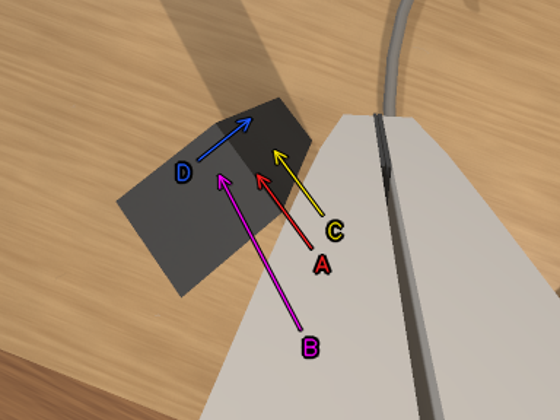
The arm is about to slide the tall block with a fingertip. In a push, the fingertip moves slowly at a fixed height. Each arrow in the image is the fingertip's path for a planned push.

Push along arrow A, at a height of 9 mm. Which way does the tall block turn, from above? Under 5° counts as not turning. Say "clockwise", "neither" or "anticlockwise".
clockwise
